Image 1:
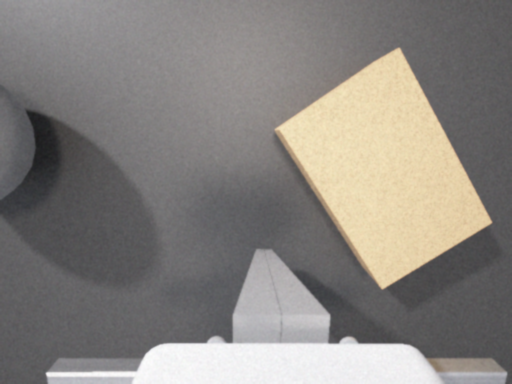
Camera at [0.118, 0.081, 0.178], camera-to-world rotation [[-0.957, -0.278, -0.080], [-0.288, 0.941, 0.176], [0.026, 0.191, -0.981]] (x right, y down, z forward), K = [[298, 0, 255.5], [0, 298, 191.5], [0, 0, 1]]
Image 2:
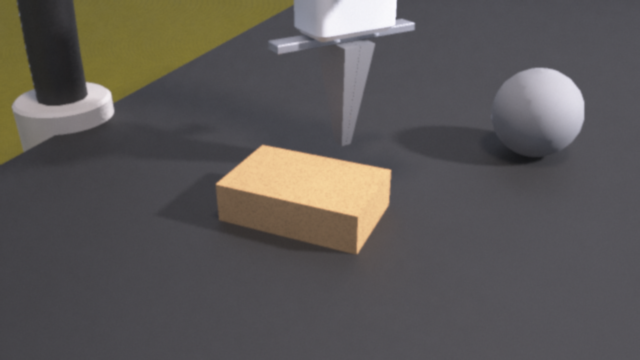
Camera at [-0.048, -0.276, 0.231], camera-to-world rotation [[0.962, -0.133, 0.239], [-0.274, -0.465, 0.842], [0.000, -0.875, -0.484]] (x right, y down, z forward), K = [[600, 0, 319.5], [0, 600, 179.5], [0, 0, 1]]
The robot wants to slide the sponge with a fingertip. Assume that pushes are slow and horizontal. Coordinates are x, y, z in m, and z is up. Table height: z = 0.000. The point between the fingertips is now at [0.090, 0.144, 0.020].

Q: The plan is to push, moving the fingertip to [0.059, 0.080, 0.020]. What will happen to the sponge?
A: It slides, and turns clockwise by about 20° (seen from above).

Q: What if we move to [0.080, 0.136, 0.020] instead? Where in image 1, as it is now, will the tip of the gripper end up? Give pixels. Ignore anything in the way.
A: [285, 250]
